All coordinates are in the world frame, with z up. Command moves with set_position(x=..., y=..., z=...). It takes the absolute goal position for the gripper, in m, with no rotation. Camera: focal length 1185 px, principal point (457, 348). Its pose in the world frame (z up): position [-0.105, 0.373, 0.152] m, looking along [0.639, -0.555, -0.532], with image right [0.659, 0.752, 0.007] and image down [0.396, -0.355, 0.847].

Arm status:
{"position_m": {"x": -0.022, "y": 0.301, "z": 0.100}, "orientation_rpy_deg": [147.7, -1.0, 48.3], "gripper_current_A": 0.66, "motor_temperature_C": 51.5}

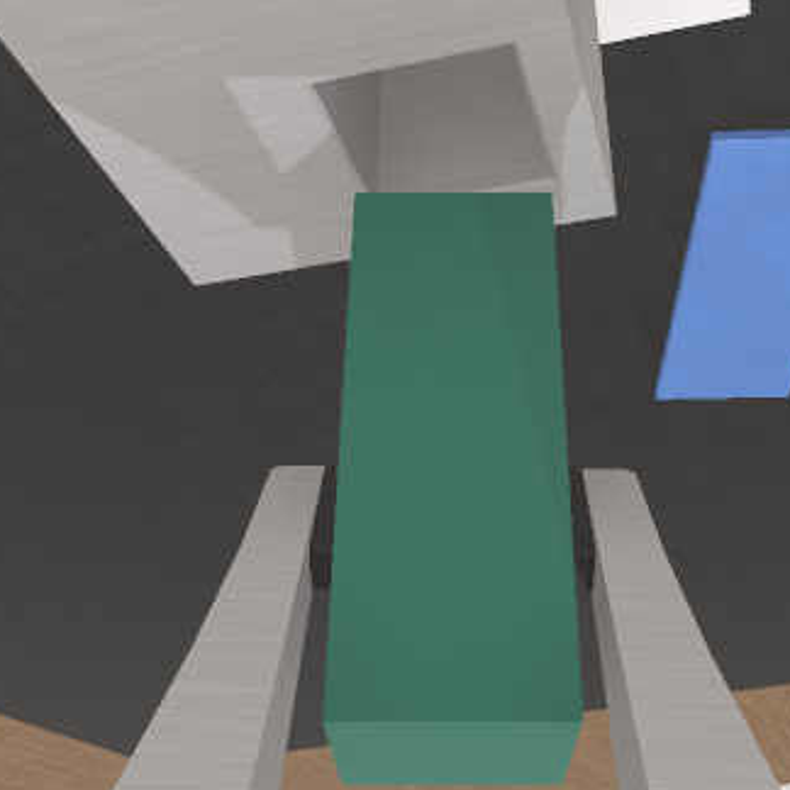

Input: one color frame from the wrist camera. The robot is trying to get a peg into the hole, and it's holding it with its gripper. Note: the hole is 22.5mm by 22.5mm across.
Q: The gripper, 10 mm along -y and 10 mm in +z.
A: set_position(x=-0.022, y=0.291, z=0.110)
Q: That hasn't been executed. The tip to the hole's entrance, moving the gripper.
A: set_position(x=-0.028, y=0.304, z=0.088)
